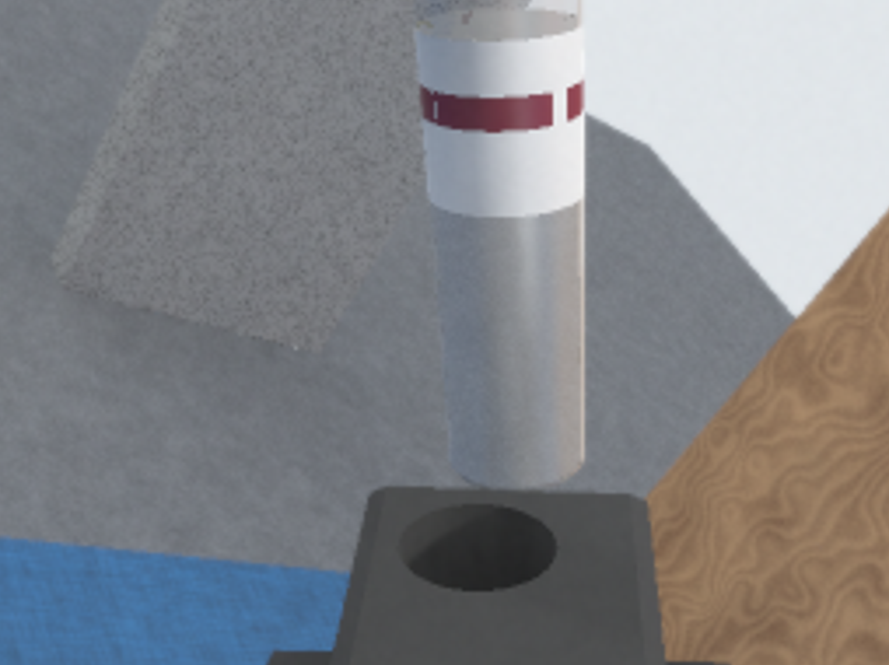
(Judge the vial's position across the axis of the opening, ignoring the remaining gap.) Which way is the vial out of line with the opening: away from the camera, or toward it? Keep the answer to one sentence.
It is out of line toward the camera.

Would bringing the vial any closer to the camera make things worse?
Yes

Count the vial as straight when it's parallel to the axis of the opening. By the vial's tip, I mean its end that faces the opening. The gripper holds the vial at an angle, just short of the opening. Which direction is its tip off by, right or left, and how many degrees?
Right, 3 degrees

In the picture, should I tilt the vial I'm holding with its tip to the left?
Yes

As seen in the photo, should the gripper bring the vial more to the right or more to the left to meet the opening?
It should bring it more to the left.

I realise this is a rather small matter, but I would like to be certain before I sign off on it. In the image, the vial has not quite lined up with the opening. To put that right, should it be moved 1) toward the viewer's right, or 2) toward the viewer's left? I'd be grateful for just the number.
2

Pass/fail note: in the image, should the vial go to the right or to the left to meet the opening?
To the left
